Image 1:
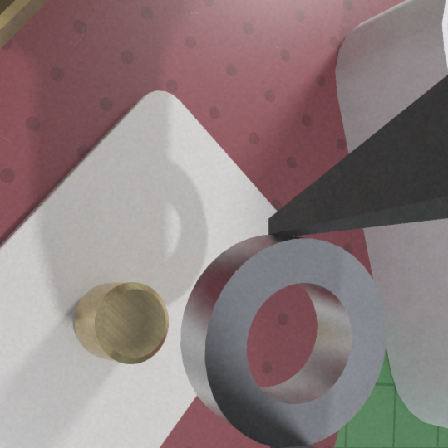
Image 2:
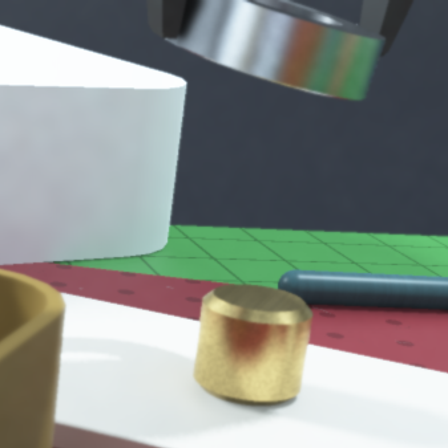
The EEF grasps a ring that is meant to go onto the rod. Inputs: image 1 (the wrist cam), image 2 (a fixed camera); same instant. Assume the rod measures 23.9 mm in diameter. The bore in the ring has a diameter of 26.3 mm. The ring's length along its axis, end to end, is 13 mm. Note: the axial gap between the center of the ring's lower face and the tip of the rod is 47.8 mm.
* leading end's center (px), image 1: (269, 331)
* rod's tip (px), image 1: (135, 323)
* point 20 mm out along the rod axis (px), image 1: (167, 326)
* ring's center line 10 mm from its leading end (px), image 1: (293, 340)
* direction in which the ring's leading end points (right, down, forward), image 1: [-0.35, -0.05, 0.94]
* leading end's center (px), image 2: (263, 65)
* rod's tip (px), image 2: (258, 297)
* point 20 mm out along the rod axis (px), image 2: (272, 206)
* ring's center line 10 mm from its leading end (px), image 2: (278, 19)
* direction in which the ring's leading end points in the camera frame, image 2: [-0.29, 0.91, 0.30]
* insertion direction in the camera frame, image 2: [-0.12, 0.95, 0.29]
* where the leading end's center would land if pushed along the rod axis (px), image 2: (233, 280)
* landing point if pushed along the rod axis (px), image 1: (173, 322)

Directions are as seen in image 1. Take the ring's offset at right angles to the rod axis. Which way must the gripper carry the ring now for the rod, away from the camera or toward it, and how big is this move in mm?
Toward the camera, 12.2 mm.

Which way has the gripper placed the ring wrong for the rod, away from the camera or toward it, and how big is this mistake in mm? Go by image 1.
Away from the camera, 12.2 mm.

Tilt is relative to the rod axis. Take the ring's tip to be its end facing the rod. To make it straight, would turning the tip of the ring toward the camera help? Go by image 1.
Yes

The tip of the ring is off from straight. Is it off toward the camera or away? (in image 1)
away

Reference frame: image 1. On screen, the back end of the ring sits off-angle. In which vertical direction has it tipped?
Down

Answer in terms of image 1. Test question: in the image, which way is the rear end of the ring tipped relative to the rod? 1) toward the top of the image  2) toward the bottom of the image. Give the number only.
2

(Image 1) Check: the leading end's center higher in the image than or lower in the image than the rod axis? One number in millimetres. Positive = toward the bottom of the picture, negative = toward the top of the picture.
-1.3

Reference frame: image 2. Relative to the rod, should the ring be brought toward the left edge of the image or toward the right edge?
It should be brought toward the right edge.
